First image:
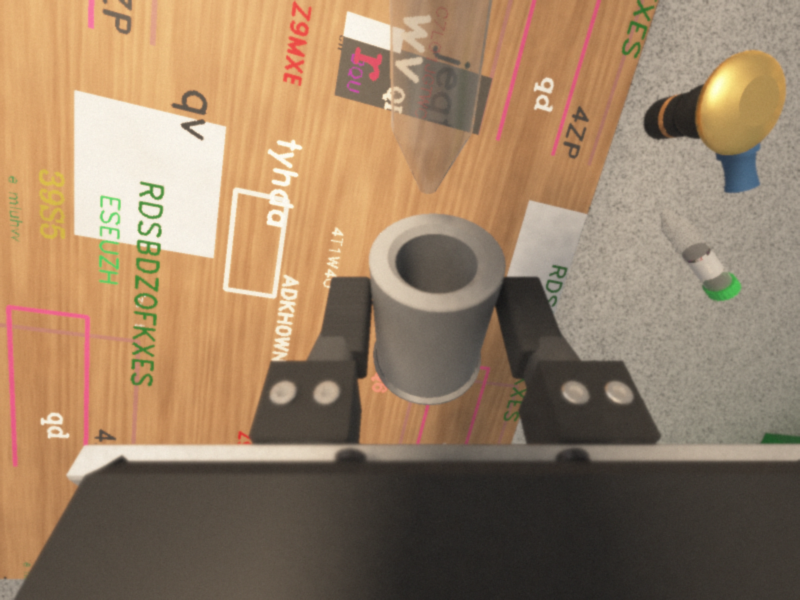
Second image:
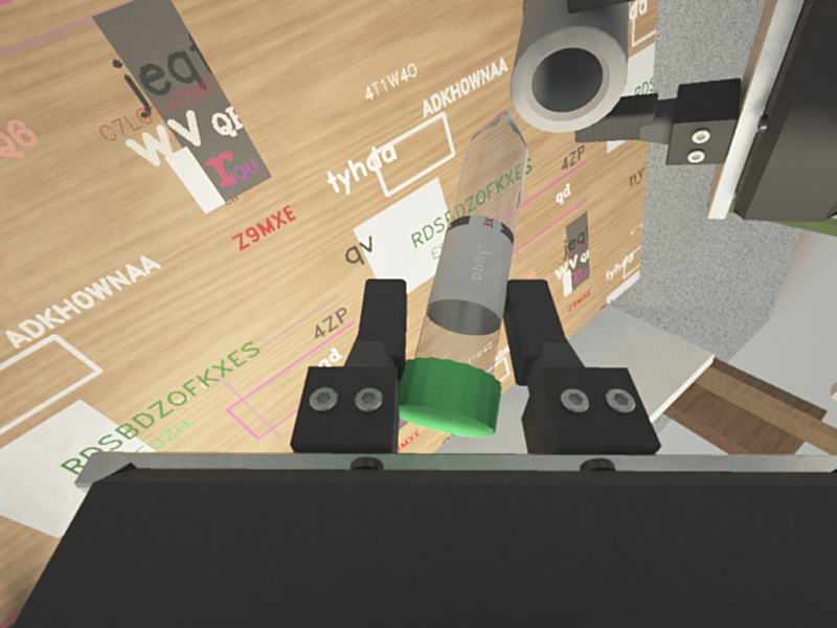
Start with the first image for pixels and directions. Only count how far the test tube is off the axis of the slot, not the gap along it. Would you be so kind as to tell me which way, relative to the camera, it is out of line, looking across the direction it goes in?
Away from the camera
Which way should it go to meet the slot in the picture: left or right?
Right
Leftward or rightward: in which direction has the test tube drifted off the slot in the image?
Leftward
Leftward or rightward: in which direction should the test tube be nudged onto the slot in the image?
Rightward
